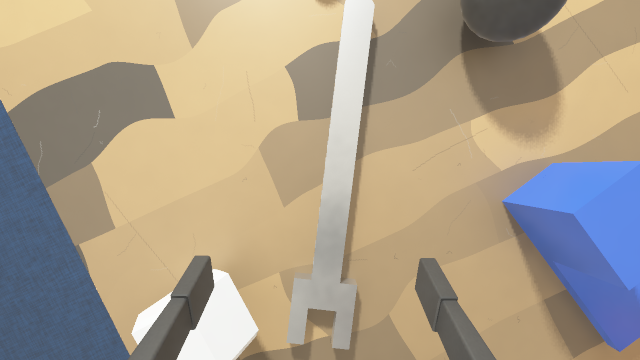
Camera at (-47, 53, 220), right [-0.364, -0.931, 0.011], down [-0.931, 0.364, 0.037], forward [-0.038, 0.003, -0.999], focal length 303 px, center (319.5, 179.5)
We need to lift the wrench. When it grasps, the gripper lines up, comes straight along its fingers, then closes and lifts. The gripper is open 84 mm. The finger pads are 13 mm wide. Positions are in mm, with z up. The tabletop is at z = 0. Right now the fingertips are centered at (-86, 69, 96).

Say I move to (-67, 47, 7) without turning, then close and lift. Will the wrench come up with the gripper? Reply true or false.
true

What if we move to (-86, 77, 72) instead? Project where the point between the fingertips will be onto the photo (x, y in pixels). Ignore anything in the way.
(300, 261)

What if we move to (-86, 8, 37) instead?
(408, 202)

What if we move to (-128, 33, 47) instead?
(398, 287)

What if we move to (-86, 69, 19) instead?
(315, 233)

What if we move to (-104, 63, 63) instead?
(339, 278)

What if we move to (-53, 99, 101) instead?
(213, 225)

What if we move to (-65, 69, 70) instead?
(299, 214)
